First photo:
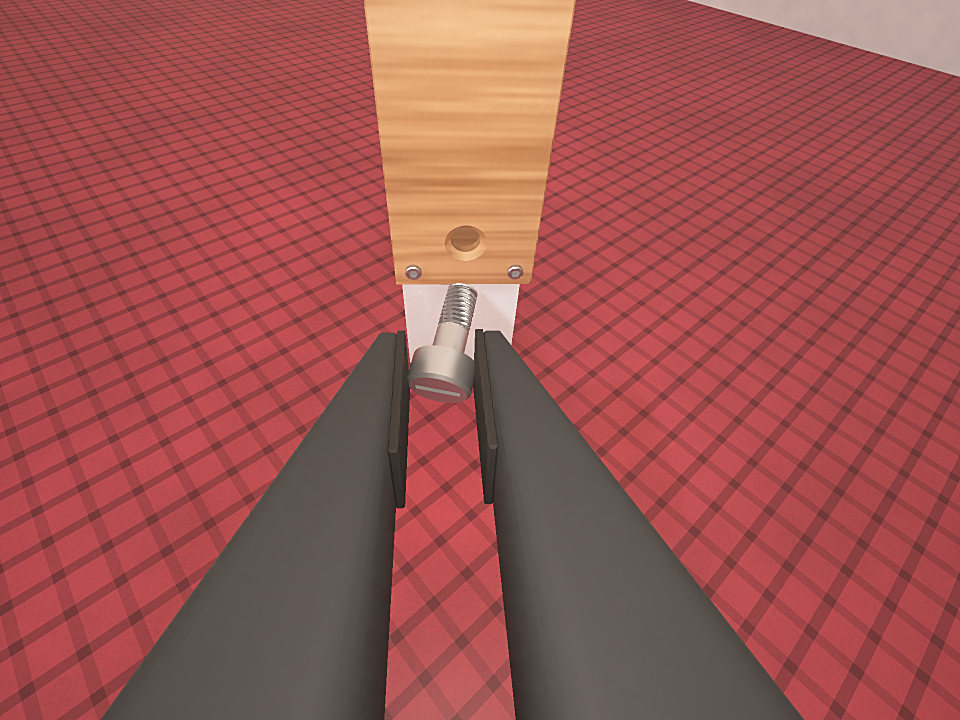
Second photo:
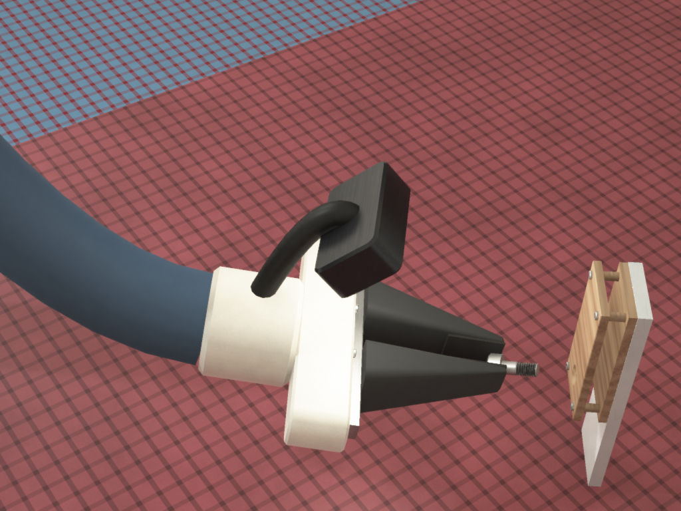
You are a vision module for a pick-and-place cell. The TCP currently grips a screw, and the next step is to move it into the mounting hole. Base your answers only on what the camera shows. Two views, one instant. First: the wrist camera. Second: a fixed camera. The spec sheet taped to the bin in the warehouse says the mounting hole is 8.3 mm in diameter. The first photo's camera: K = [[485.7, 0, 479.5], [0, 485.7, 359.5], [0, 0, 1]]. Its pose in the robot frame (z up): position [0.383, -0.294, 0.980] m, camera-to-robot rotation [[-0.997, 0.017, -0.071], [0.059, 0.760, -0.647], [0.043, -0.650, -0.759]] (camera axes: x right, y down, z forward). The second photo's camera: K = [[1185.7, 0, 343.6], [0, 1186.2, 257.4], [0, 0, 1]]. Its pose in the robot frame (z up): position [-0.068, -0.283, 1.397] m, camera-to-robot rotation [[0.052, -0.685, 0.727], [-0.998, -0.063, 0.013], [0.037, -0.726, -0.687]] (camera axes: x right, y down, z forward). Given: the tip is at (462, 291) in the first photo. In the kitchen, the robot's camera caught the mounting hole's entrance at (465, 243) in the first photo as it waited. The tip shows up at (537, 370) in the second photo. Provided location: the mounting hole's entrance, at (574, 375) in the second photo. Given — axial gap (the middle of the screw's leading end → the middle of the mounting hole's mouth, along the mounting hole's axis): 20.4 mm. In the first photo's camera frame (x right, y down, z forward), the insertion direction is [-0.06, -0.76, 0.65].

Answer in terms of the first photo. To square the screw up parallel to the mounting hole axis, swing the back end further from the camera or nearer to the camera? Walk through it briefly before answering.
If it were straight, the screw would be seen about 42° from end-on
It's seen about 56° from end-on
Its back end leans 56 - 42 = 14° further from the camera, so its tip points nearer to the camera
Answer: nearer

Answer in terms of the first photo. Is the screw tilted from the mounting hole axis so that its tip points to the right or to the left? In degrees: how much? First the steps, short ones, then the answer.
Tip at (462, 291)
20 mm back along its center line: (445, 360)
If it were straight, that would be at (466, 350)
The difference has a component of 21.8 px to the left
At about 4.33 px/mm, that's 21.8 / 4.33 = 5.0 mm
Its back end leans asin(5.0 / 20) = 14° that way, so its tip points to the right
Answer: right, 14 deg

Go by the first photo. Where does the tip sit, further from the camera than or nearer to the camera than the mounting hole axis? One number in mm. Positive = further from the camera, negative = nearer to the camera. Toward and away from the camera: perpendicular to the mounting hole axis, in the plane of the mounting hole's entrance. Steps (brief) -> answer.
The first photo: tip at (462, 291), mounting hole at (465, 243)
The second photo: tip at (537, 370), mounting hole at (574, 375)
Let g be the gap along the axis, d the offset away from the first photo's camera, and s the offset to the right in the first photo
s ≈ -1.6 mm
In the first photo it looks 11.7 mm out along the axis: 0.59 g + 0.81 d + 0.01 s = 11.7
In the second photo it looks 20.2 mm out along the axis: 0.98 g + 0.13 d - 0.13 s = 20.2
Solving: g = 20.5 mm, d = -0.4 mm
Answer: -0.4

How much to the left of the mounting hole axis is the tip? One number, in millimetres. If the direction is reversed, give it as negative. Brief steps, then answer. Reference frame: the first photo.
Tip at (462, 291), mounting hole at (465, 243)
Gap along the axis ≈ 20.4 mm
Pushed straight in, it lands at (460, 242)
Its miss has a component of 5.5 px to the left
Scale that way ≈ 3.56 px/mm
Offset = 5.5 / 3.56 = 1.5 mm
Answer: +1.5
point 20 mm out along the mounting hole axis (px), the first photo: (469, 291)
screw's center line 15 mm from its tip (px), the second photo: (511, 368)
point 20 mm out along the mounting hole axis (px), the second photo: (538, 372)
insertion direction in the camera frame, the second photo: [1.00, 0.06, -0.01]
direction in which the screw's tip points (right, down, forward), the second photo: [0.94, 0.04, -0.35]
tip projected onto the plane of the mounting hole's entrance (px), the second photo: (574, 372)
